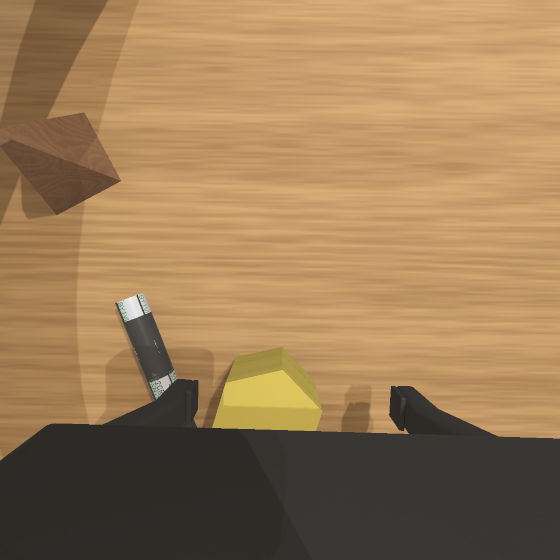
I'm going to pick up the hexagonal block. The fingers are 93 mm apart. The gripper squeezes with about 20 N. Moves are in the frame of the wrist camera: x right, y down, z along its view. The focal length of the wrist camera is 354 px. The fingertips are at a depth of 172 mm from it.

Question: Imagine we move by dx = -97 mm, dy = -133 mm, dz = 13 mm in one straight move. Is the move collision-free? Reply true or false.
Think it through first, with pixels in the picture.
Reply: Path of the gripper's tip: (294, 397) to (108, 134)
Height above the table: 39 mm to 14 mm
After 119 mm, a finger hits the pyramid at (44, 186).
Answer: false

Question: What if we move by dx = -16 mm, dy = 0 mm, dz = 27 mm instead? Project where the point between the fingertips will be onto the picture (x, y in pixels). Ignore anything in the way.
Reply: (263, 381)
